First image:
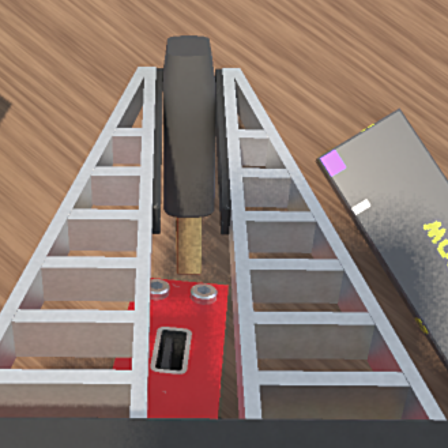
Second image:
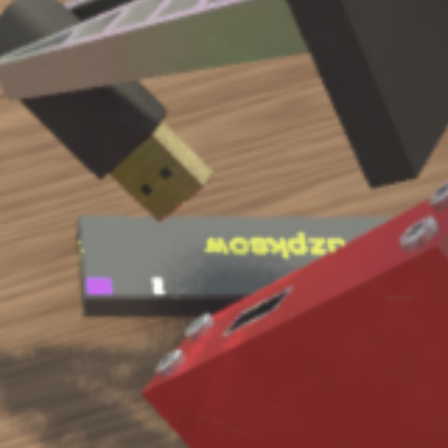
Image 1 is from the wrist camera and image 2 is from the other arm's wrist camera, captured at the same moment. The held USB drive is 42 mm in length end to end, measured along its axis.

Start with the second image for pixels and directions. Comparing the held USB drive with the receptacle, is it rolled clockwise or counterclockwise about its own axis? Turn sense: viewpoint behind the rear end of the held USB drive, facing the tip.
counterclockwise

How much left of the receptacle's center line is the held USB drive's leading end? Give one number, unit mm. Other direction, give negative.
-3.4

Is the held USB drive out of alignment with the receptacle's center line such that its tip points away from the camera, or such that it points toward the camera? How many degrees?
1° away
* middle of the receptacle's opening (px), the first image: [171, 349]
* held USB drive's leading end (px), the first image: [188, 258]
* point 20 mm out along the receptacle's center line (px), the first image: [177, 260]
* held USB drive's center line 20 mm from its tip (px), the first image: [188, 159]
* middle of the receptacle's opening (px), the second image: [257, 312]
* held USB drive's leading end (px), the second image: [186, 198]
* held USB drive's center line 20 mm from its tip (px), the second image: [99, 111]
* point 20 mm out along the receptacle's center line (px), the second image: [178, 222]
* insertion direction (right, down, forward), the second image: [0.68, 0.72, 0.16]
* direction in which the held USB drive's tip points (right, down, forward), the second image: [0.73, 0.67, 0.16]
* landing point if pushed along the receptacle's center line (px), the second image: [273, 298]
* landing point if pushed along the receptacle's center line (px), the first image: [181, 359]

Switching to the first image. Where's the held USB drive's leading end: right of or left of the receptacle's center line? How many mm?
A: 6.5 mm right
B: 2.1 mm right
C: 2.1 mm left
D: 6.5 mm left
B

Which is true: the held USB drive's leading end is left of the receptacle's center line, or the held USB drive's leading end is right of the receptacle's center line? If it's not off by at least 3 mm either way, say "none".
none
